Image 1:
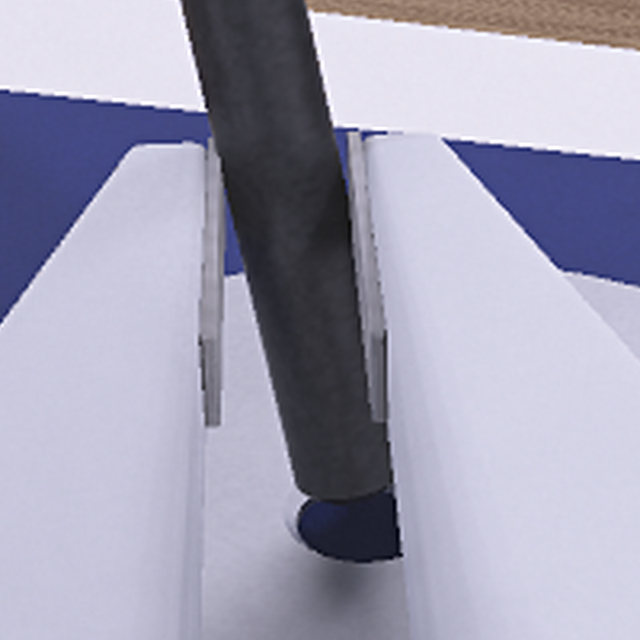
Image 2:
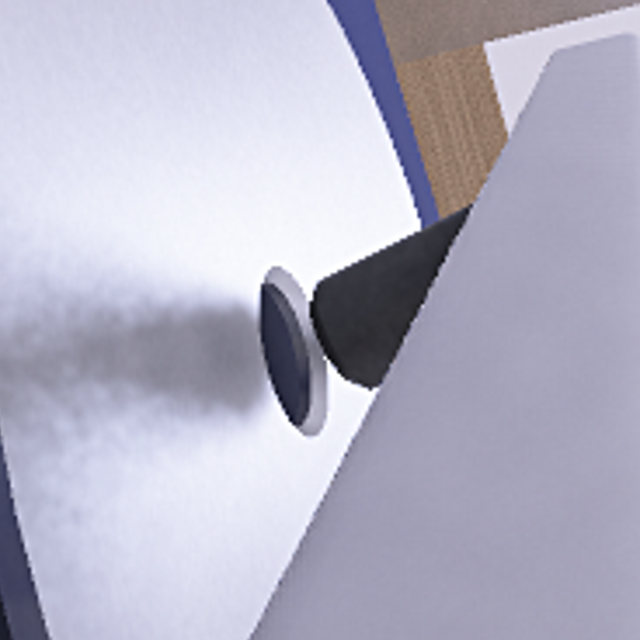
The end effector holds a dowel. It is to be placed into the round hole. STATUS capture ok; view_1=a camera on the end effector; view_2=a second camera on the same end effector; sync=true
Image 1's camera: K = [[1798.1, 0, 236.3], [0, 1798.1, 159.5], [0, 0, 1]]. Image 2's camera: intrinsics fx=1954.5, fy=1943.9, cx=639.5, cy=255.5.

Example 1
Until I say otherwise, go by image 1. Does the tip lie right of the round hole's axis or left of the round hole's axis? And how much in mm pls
0.7 mm left

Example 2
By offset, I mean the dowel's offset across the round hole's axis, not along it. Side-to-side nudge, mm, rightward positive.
0.7 mm

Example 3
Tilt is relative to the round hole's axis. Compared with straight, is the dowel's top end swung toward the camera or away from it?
The top end is swung away from the camera.

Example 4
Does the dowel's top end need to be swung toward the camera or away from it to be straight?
The top end needs to be swung toward the camera.

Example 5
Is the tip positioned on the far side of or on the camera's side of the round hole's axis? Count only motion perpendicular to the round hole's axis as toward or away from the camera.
Camera's side

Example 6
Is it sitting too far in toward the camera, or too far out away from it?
Too far in toward the camera

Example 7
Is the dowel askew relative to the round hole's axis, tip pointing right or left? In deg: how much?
10° right

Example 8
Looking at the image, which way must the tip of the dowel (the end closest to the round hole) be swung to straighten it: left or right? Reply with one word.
left

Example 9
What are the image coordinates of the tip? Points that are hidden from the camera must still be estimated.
(353, 483)

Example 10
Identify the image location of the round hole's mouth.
(363, 510)

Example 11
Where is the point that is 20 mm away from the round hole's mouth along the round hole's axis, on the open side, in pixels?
(358, 274)

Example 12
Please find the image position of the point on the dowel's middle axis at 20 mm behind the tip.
(294, 227)

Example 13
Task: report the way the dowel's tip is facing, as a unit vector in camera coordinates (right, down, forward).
[0.22, 0.93, 0.28]

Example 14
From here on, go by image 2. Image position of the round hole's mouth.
(295, 351)

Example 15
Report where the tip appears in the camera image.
(333, 341)

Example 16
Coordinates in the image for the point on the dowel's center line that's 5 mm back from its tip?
(399, 308)

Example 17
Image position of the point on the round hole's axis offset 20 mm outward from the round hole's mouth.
(578, 287)

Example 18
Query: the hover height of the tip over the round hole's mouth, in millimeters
3.2

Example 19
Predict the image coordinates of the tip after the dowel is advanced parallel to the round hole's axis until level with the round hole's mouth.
(288, 351)

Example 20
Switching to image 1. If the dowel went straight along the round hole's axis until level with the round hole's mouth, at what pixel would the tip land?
(354, 518)
